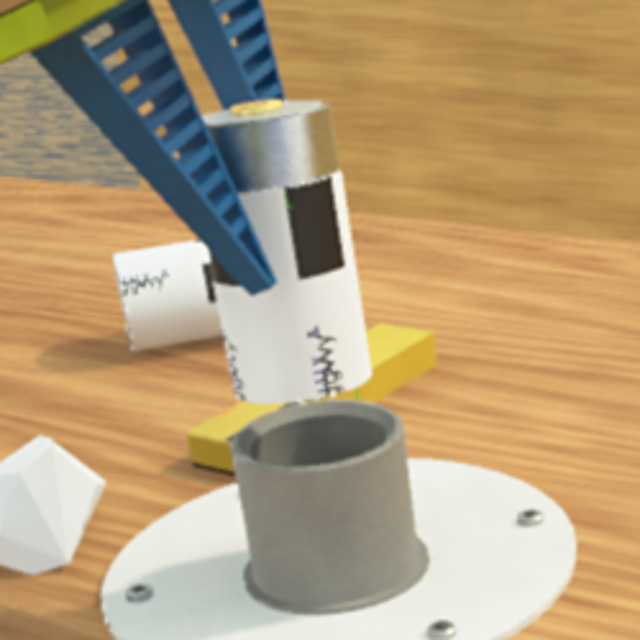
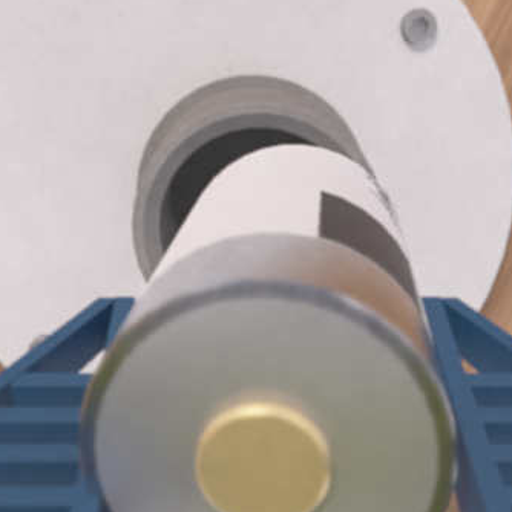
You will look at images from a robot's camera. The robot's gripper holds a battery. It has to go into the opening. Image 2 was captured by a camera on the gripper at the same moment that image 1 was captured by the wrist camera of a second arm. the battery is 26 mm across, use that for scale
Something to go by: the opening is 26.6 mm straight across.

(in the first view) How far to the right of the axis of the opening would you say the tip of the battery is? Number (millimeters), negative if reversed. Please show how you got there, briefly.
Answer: Tip at (303, 384), opening at (317, 433)
Gap along the axis ≈ 11.6 mm
Pushed straight in, it lands at (311, 441)
Its miss has a component of 6.9 px to the left
Scale that way ≈ 5.23 px/mm
Offset = 6.9 / 5.23 = 1.3 mm
Answer: -1.3

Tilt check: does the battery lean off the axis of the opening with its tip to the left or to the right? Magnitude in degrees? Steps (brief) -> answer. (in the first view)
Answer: Tip at (303, 384)
50 mm back along its center line: (257, 111)
If it were straight, that would be at (263, 117)
The difference has a component of 5.5 px to the left
At about 5.72 px/mm, that's 5.5 / 5.72 = 1.0 mm
Its tail end leans asin(1.0 / 50) = 1° that way, so its tip points to the right
Answer: 1° right

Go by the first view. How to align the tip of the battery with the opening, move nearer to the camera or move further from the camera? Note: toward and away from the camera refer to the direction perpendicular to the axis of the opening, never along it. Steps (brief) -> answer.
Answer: The first view: tip at (303, 384), opening at (317, 433)
The second view: tip at (294, 252), opening at (258, 230)
Let g be the gap along the axis, d the offset away from the first view's camera, and s the offset to the right in the first view
s ≈ -1.3 mm
In the first view it looks 9.3 mm out along the axis: 0.92 g + 0.39 d = 9.3
In the second view it looks 3.7 mm across the axis (right is positive): -0.99 d - 0.12 s = 3.7
Solving: g = 11.6 mm, d = -3.6 mm
Answer: further

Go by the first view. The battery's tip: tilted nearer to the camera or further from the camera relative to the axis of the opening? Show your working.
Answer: If it were straight, the battery would be seen about 69° from end-on
It's seen about 76° from end-on
Its tail end leans 76 - 69 = 7° further from the camera, so its tip points nearer to the camera
Answer: nearer
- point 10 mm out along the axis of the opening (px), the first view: (310, 384)
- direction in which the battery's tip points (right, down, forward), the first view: [0.12, 0.92, 0.38]
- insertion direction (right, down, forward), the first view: [0.09, 0.86, 0.49]
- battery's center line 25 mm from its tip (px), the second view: (283, 327)
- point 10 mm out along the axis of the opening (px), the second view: (261, 247)
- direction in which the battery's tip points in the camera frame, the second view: [0.10, -0.33, 0.94]
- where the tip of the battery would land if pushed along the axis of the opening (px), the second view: (287, 231)
